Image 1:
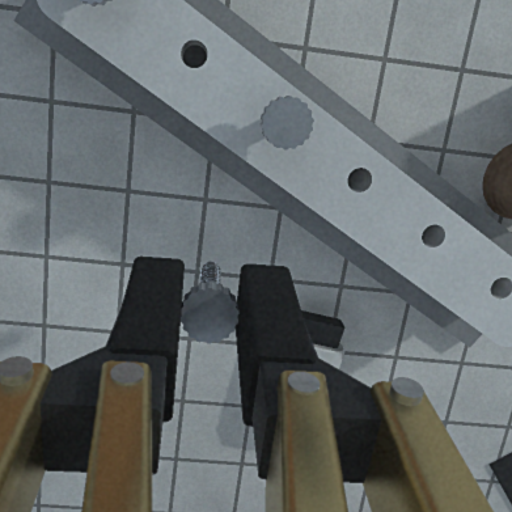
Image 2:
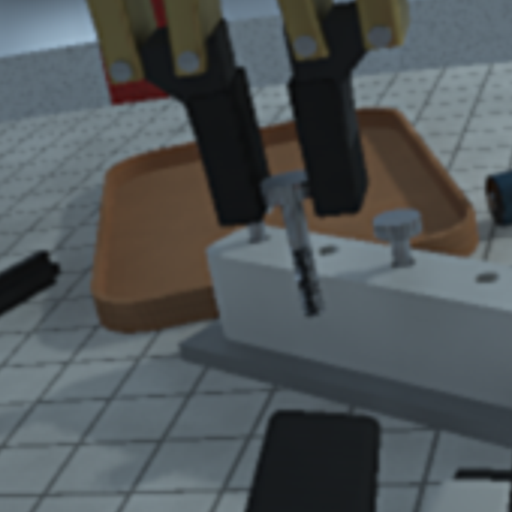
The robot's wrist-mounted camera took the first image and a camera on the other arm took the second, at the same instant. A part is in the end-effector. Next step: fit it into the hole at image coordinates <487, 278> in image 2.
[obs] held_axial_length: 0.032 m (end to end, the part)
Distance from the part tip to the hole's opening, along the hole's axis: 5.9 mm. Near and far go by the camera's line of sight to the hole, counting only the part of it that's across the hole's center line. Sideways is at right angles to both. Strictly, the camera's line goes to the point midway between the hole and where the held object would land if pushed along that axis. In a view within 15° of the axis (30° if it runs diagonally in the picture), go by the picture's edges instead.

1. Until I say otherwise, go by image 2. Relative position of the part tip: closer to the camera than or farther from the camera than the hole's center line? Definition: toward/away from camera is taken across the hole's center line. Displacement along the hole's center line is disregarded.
closer

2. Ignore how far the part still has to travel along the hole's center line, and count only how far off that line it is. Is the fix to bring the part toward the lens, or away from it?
Away from the lens, 17.6 mm.

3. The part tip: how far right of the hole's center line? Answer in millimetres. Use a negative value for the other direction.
-41.0

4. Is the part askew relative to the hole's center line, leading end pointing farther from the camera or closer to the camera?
closer

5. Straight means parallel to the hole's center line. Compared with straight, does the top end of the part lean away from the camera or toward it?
away

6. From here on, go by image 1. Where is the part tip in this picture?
(210, 270)

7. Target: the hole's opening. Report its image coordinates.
(359, 180)

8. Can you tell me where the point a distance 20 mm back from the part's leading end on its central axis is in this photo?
(210, 296)

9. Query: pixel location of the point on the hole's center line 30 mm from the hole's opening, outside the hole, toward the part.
(399, 205)

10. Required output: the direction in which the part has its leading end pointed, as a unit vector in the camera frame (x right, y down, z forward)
[-0.03, -0.25, 0.97]

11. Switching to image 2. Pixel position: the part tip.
(314, 313)

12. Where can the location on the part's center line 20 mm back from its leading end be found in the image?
(297, 230)

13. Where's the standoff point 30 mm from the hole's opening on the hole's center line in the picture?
(472, 160)

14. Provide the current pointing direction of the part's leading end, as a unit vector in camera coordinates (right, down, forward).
[0.14, 0.89, 0.44]

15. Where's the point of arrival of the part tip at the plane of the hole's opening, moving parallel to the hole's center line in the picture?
(319, 336)

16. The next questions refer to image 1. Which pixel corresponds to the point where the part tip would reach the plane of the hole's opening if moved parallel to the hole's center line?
(210, 262)
